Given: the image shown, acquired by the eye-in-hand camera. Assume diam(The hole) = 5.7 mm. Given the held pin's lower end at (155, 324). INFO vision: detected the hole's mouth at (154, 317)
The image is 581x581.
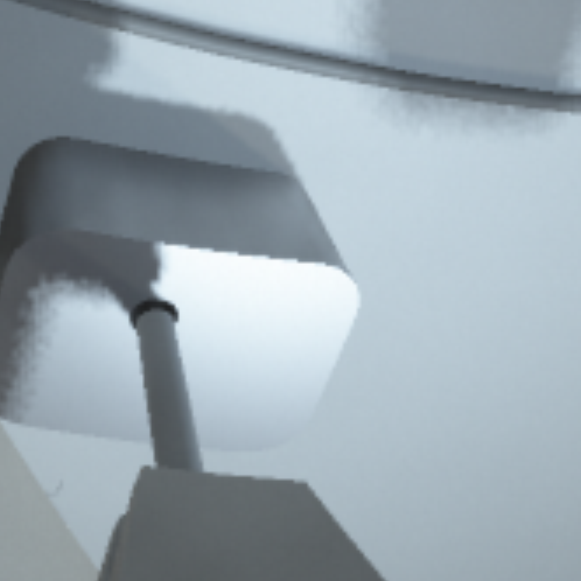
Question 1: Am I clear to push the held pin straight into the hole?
Yes. It's lined up and straight, so slide it straight in.
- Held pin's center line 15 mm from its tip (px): (167, 399)
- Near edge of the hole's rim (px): (151, 300)
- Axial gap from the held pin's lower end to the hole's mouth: 1.3 mm
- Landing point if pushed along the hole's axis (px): (154, 318)
